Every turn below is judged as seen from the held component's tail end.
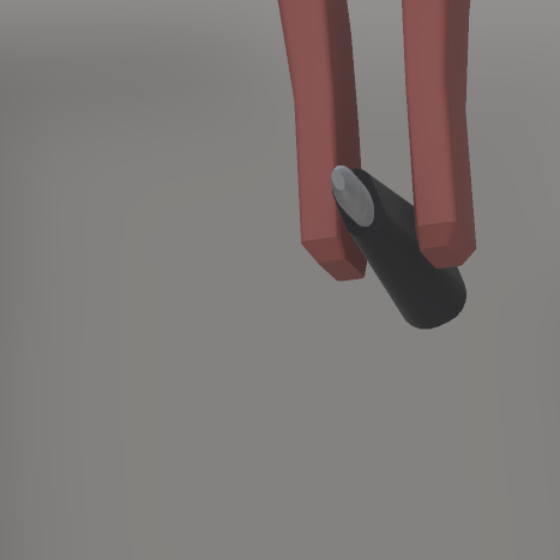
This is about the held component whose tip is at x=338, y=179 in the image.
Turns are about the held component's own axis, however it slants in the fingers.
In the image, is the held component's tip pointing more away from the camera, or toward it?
toward
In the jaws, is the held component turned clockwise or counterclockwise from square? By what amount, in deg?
18.2° clockwise
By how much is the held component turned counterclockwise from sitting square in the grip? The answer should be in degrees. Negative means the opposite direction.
-18.2
